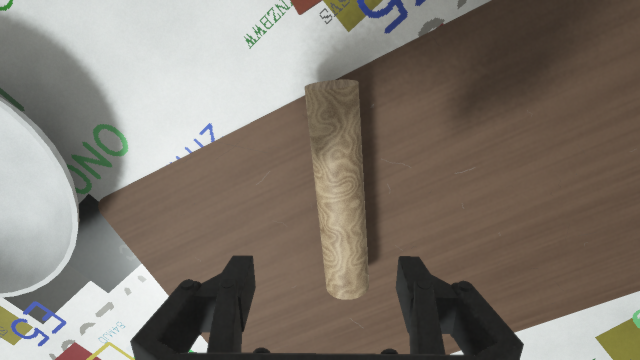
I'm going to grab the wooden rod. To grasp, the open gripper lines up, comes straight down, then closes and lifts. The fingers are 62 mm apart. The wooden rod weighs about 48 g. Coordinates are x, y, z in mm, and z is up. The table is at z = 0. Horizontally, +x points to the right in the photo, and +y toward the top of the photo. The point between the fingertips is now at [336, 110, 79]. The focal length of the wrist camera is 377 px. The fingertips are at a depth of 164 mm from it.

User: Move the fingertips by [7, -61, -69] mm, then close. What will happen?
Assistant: It's held firmly, and lifts cleanly.

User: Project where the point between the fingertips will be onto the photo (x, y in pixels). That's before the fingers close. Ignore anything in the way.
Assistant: [335, 283]

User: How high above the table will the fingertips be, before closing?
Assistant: 10 mm

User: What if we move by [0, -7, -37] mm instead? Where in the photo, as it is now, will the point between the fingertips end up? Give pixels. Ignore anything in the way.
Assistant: [325, 240]

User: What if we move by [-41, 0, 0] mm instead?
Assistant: [231, 271]

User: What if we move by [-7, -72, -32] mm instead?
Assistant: [312, 338]

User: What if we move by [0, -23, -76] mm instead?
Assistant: [325, 229]
